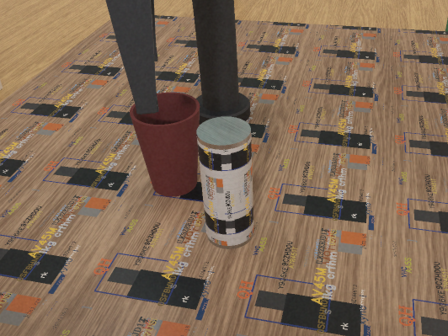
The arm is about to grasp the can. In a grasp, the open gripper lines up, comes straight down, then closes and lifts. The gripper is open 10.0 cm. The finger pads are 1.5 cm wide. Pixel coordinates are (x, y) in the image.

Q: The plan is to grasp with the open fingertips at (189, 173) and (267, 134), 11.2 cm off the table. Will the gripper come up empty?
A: No.
